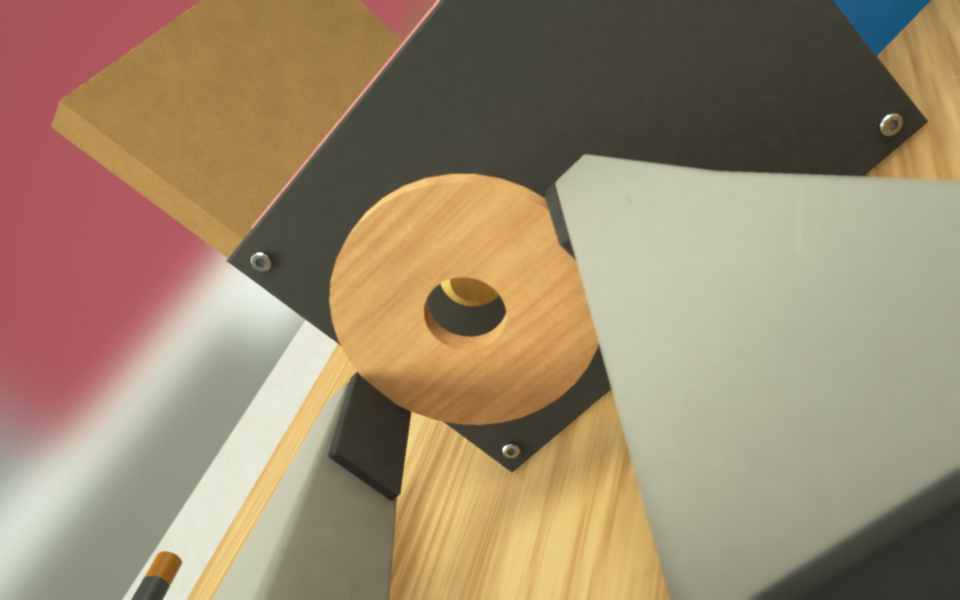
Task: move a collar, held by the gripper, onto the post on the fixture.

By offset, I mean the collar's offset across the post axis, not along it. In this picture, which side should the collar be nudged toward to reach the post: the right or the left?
It should be nudged toward the right.
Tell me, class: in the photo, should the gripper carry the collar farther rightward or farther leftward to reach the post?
It should carry it farther rightward.
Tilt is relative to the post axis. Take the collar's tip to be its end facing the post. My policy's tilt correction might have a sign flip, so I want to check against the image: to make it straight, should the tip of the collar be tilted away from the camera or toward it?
The tip should be tilted away from the camera.
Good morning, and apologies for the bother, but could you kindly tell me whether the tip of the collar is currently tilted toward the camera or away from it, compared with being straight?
Toward
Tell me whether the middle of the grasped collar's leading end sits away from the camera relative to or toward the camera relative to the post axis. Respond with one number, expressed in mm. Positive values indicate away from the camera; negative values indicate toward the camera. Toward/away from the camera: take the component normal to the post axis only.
0.3
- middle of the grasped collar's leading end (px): (467,302)
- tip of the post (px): (473,280)
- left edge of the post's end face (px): (449,280)
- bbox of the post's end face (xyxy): [449, 259, 496, 301]
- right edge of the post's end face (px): (496,280)
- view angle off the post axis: 24°
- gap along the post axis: 8.6 mm
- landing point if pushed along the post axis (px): (468,281)
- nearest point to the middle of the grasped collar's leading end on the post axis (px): (472,300)
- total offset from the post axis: 0.9 mm
